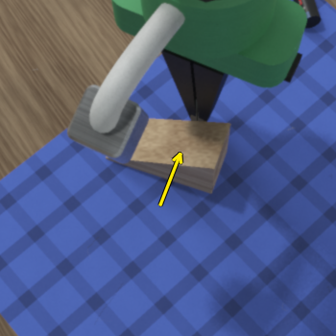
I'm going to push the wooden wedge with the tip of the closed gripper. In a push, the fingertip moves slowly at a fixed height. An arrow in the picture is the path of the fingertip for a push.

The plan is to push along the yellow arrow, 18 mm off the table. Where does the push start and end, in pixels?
From [160, 204] to [180, 154]

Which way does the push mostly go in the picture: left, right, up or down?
up

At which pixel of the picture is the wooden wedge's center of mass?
[181, 151]

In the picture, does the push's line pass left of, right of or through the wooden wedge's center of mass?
Through it

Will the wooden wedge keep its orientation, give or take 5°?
Yes.
